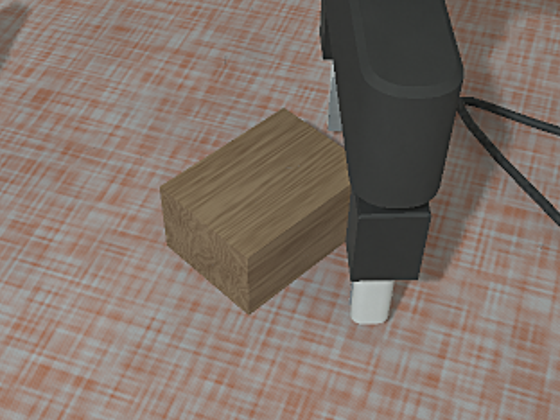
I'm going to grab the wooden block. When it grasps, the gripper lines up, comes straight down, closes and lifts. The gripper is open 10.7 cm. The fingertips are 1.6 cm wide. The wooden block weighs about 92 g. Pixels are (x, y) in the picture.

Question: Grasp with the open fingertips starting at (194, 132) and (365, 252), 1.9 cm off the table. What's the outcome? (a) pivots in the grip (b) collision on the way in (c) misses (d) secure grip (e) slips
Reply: d
